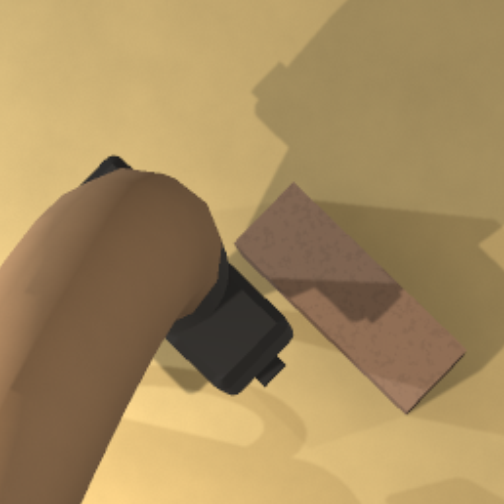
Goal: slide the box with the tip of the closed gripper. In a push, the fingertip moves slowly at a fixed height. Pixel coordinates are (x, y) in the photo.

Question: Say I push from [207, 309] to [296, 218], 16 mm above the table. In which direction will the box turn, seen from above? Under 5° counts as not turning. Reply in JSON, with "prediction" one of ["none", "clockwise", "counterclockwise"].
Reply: {"prediction": "clockwise"}
